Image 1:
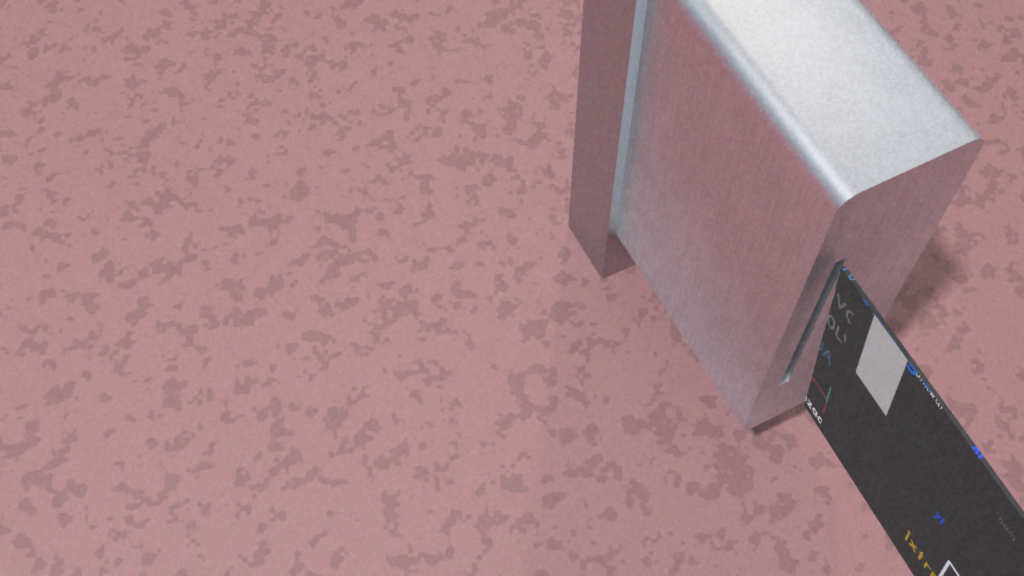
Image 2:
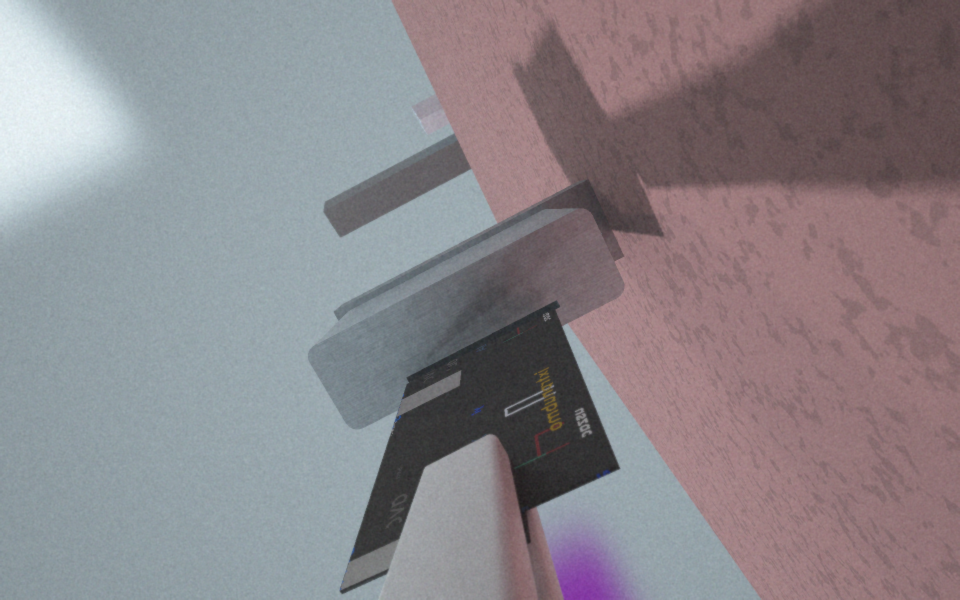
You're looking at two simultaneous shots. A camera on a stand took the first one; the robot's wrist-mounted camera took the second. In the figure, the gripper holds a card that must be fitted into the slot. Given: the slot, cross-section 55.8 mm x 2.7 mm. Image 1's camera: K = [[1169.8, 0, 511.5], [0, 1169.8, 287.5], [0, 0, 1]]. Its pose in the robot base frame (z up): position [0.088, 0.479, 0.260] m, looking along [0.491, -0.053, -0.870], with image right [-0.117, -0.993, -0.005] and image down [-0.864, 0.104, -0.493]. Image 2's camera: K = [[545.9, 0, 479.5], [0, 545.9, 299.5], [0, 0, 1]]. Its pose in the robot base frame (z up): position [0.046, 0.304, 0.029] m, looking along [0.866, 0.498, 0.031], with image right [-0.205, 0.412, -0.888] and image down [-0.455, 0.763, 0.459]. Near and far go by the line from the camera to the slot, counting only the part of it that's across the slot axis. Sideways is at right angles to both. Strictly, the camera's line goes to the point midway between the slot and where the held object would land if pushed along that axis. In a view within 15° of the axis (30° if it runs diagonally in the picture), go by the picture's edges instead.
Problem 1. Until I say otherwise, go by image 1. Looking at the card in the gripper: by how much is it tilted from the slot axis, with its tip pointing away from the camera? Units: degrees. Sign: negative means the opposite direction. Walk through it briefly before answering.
If it were straight, the card would be seen about 74° from end-on
It's seen about 66° from end-on
Its rear end leans 74 - 66 = 8° nearer to the camera, so its tip points further from the camera
Answer: 8

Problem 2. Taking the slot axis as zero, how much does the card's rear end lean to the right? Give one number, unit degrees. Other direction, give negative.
-1

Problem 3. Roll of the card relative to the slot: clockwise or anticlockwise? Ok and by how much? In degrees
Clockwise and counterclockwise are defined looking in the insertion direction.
Anticlockwise, 2°

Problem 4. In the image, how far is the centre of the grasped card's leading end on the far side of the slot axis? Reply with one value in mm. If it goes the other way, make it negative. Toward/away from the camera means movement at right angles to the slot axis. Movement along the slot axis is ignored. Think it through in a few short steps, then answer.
Image 1: tip at (822, 341), slot at (809, 327)
Image 2: tip at (479, 348), slot at (483, 342)
Let g be the gap along the axis, d the offset away from image 1's camera, and s the offset to the right in image 1
s ≈ 0.5 mm
In image 1 it looks 3.8 mm out along the axis: 0.96 g + 0.29 d = 3.8
In image 2 it looks -1.4 mm across the axis (right is positive): 0.76 d - 0.65 s = -1.4
Solving: g = 4.4 mm, d = -1.4 mm
Answer: -1.4
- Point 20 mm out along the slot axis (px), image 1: (864, 405)
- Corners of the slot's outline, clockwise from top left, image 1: (835, 262), (846, 257), (788, 381), (778, 385)
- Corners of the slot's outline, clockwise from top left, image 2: (406, 377), (557, 299), (560, 307), (409, 384)
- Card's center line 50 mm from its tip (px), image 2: (477, 426)
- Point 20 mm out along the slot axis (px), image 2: (486, 358)
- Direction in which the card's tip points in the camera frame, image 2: [0.01, -0.28, 0.96]
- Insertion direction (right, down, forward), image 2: [-0.05, -0.16, 0.99]
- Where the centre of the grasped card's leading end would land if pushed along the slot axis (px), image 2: (479, 344)
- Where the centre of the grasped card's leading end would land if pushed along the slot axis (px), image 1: (810, 324)
